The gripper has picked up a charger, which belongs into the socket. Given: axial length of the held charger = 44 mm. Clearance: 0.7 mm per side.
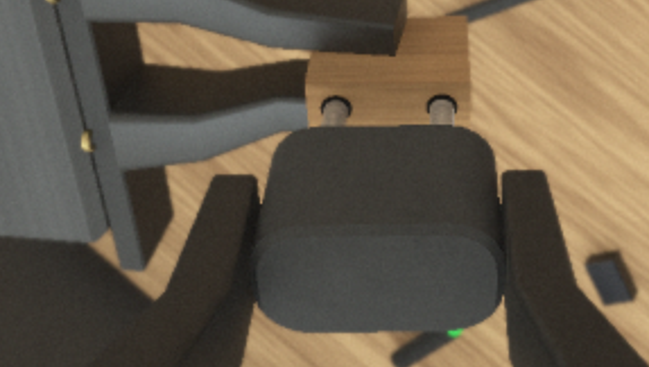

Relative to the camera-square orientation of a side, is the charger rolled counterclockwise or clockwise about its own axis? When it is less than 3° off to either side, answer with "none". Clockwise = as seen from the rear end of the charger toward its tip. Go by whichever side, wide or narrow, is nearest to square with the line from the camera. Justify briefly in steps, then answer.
Across its tip, its midline runs from (324, 109) to (453, 107)
Square to the camera, that would run from (324, 104) to (453, 112)
So it's rolled about 5° counterclockwise
Answer: counterclockwise

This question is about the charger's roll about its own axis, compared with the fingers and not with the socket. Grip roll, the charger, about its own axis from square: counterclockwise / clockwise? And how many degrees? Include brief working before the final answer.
Across its tip, its midline runs from (324, 109) to (453, 107)
Square in the fingers, that would run from (324, 109) to (453, 107)
So it's rolled about 0°
Answer: 0°

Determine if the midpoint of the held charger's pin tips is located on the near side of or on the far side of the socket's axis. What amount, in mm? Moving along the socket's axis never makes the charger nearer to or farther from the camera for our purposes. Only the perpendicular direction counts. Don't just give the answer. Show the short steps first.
Tip at (389, 108), socket at (389, 108)
Gap along the axis ≈ 0.1 mm
Pushed straight in, it lands at (389, 108)
Its miss has a component of 0.0 px to the near side
Scale that way ≈ 4.57 px/mm
Offset = 0.0 / 4.57 = 0.0 mm
Answer: 0.0 mm
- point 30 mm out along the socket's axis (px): (382, 218)
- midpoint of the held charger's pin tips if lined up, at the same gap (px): (389, 108)
